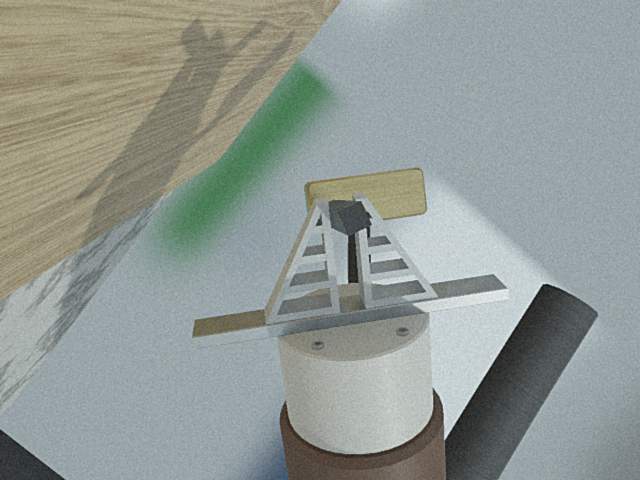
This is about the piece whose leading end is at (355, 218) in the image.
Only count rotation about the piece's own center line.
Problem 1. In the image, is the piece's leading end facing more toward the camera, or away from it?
toward
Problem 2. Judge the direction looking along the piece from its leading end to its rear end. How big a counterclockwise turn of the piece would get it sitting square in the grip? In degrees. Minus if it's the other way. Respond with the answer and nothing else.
-17
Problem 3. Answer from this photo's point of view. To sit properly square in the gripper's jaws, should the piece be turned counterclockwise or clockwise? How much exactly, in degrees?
clockwise, 17°
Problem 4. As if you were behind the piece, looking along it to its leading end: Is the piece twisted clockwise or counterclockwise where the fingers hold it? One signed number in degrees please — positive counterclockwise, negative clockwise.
-17
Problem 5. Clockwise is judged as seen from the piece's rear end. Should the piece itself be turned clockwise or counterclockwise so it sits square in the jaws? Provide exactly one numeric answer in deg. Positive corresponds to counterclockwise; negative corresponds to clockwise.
17
